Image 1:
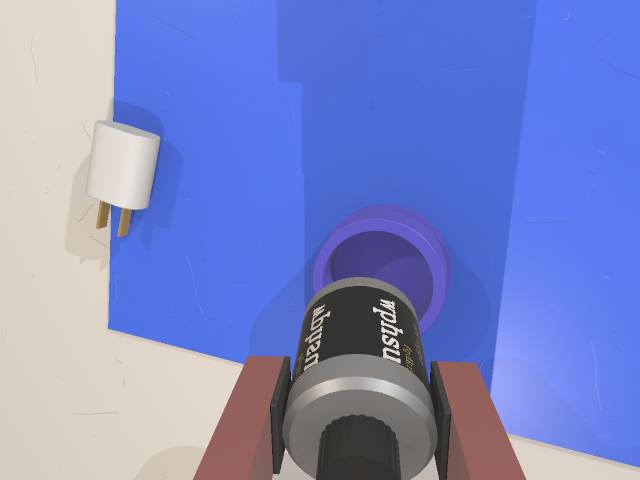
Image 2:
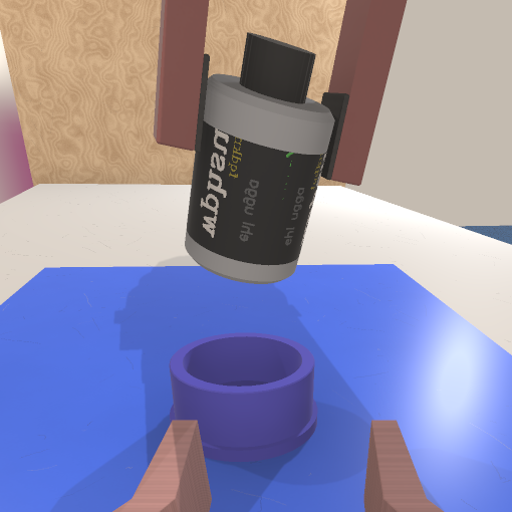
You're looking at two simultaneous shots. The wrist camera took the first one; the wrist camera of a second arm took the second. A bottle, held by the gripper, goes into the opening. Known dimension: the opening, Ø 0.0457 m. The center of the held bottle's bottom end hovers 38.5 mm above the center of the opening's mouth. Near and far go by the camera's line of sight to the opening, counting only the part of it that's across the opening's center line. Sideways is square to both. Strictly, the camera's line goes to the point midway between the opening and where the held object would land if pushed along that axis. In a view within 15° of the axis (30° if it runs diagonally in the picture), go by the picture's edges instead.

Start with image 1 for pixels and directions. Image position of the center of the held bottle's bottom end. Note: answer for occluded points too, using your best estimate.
(360, 323)
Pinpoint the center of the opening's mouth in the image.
(376, 285)
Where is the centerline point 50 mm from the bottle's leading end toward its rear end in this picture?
(358, 439)
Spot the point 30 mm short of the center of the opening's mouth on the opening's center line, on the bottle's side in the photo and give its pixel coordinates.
(364, 309)
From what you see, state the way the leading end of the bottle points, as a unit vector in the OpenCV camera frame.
[0.08, -0.42, 0.90]
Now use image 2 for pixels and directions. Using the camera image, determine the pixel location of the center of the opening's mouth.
(243, 358)
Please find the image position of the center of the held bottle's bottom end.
(240, 259)
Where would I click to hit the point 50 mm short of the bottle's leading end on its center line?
(271, 99)
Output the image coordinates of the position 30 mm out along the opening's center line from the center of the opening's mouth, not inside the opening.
(240, 282)
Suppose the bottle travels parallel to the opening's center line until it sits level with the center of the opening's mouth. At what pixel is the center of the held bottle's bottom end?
(244, 360)
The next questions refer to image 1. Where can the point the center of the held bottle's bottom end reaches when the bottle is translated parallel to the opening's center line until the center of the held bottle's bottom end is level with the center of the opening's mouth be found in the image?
(376, 289)
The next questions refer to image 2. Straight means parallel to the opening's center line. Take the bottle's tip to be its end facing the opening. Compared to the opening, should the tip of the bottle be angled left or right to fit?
Right.
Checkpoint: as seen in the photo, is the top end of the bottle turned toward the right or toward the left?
right
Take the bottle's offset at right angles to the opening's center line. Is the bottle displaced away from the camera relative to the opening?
No
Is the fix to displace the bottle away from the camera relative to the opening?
Yes
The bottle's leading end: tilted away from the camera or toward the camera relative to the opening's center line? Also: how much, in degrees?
Away, 11 deg
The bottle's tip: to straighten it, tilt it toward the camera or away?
Toward, by 11°.
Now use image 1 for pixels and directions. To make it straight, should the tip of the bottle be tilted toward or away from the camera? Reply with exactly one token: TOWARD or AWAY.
AWAY
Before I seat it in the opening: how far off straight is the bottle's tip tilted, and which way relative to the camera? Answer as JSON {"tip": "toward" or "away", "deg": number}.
{"tip": "toward", "deg": 8}
